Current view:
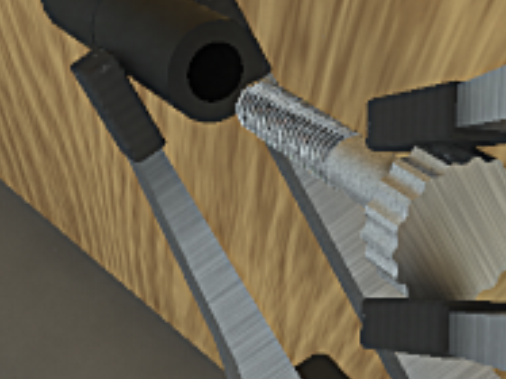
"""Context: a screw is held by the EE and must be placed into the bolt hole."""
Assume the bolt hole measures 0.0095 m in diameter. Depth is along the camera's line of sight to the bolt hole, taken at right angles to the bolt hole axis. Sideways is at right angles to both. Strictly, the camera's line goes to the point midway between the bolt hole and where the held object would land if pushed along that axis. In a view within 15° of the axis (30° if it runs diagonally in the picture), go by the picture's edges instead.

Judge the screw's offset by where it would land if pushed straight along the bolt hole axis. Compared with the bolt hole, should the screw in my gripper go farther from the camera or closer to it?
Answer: It should go closer to the camera.
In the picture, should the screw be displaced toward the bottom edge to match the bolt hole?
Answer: No
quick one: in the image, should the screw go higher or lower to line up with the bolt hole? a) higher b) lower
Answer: a
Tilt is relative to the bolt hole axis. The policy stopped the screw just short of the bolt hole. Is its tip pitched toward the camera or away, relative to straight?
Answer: Its tip is pitched toward the camera.
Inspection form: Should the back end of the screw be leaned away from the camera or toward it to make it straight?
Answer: The back end should be leaned 1.7° toward the camera.
